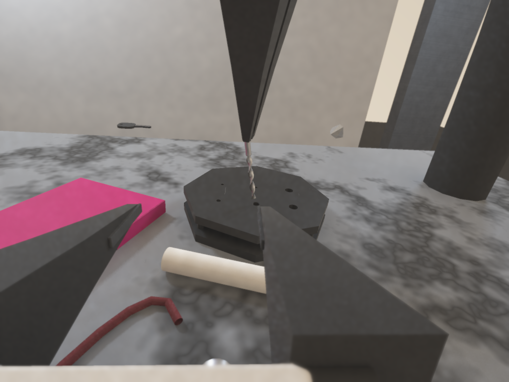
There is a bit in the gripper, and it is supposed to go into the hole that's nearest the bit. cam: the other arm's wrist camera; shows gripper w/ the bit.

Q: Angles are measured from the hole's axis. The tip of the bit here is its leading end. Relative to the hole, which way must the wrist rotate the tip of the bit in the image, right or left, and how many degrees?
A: Left, 11.3 degrees

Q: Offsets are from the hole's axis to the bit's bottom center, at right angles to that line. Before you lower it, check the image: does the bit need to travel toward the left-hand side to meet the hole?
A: No

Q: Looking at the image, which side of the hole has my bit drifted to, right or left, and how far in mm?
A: Left, 2 mm
